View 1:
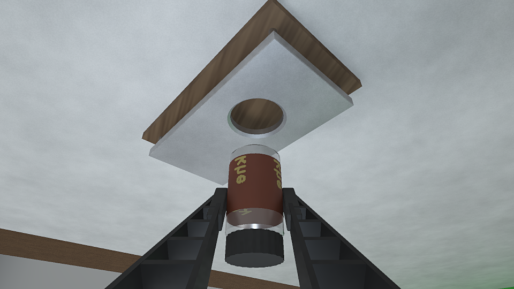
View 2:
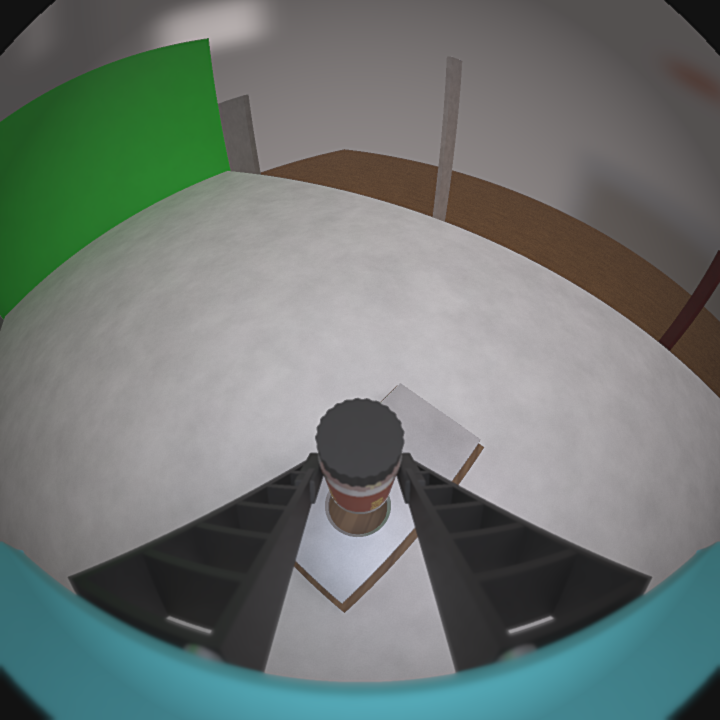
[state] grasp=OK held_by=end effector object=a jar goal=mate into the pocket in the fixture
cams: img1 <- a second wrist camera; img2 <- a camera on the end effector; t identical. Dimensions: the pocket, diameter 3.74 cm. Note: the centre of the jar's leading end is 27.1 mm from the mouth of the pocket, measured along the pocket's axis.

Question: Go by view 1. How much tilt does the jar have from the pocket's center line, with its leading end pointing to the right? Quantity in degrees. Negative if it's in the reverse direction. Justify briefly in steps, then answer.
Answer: Leading end at [255, 157]
50 mm back along its center line: [254, 232]
If it were straight, that would be at [256, 231]
The difference has a component of 1.6 px to the left
At about 1.8 px/mm, that's 1.6 / 1.8 = 0.9 mm
Its tail end leans asin(0.9 / 50) = 1° that way, so its leading end points to the right
=> 1

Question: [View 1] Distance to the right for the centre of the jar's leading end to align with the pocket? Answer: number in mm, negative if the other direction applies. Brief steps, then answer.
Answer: Leading end at [255, 157], pocket at [257, 119]
Gap along the axis ≈ 27.1 mm
Pushed straight in, it lands at [254, 125]
Its miss has a component of 2.6 px to the left
Scale that way ≈ 1.42 px/mm
Offset = 2.6 / 1.42 = 1.8 mm
=> 1.8

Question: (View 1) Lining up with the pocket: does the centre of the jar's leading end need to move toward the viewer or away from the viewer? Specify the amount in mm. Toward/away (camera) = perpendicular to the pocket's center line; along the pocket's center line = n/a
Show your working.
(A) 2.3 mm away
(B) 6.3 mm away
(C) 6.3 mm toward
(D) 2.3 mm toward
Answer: Leading end at [255, 157], pocket at [257, 119]
Gap along the axis ≈ 27.1 mm
Pushed straight in, it lands at [254, 125]
Its miss has a component of 5.9 px away from the viewer
Scale that way ≈ 0.94 px/mm
Offset = 5.9 / 0.94 = 6.3 mm
=> C
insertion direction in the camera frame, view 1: [-0.02, -0.80, 0.60]
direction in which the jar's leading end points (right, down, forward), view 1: [0.00, -0.81, 0.58]
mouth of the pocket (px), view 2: [357, 505]
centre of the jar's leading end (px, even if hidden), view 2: [359, 485]
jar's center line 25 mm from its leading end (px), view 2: [359, 471]
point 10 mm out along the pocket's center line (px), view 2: [357, 502]
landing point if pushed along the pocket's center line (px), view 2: [360, 495]

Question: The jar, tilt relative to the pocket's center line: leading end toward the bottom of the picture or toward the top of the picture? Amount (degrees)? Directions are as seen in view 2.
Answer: down, 2°

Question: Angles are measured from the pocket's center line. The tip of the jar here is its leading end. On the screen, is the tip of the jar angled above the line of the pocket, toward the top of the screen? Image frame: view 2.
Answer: No
